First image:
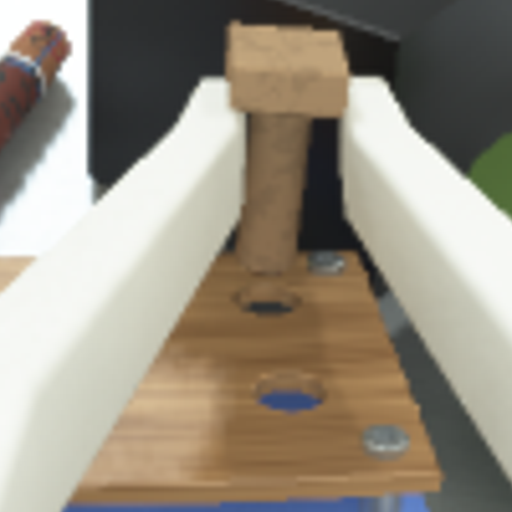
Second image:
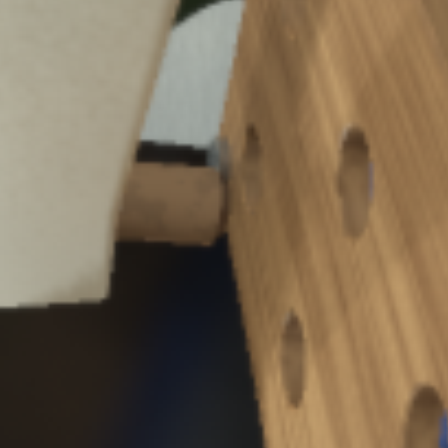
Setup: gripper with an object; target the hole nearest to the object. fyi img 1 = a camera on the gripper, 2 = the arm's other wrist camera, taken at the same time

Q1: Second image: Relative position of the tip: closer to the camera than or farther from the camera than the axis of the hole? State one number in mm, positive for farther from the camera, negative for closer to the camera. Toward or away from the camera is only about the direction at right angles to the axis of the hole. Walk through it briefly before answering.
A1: The second image: tip at (224, 207), hole at (251, 169)
The first image: tip at (264, 265), hole at (267, 298)
Let g be the gap along the axis, d the offset away from the second image's camera, and s the offset downward in the second image
s ≈ 3.9 mm
In the second image it looks 2.9 mm out along the axis: 0.97 g + 0.23 d = 2.9
In the first image it looks -0.6 mm across the axis (right is positive): 0.58 d - 0.82 s = -0.6
Solving: g = 1.9 mm, d = 4.5 mm
Answer: 4.5

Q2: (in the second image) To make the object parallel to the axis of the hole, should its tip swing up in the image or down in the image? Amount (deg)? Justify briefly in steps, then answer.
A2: Tip at (224, 207)
10 mm back along its center line: (131, 200)
If it were straight, that would be at (131, 208)
The difference has a component of 8.6 px up in the image
At about 9.55 px/mm, that's 8.6 / 9.55 = 0.9 mm
Its rear end leans asin(0.9 / 10) = 5° that way, so its tip points down in the image
Answer: up, 5°
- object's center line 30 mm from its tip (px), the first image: (285, 67)
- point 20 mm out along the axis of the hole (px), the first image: (272, 162)
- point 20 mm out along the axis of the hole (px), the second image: (56, 171)
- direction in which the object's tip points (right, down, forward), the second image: [0.99, 0.08, 0.07]
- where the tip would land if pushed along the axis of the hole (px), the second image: (241, 207)
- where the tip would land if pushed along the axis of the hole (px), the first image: (263, 278)
